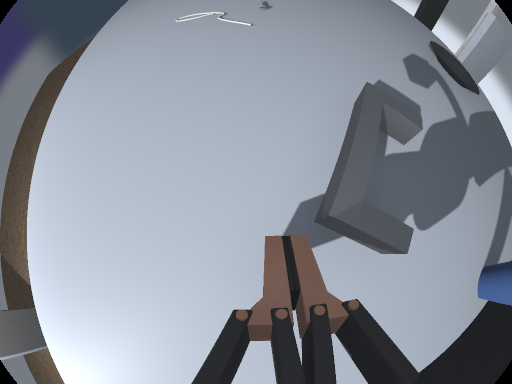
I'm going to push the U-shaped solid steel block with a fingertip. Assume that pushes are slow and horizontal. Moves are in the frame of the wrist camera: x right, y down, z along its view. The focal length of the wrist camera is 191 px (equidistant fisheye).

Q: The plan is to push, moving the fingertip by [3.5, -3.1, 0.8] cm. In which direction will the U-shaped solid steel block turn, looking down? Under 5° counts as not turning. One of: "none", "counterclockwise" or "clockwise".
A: none
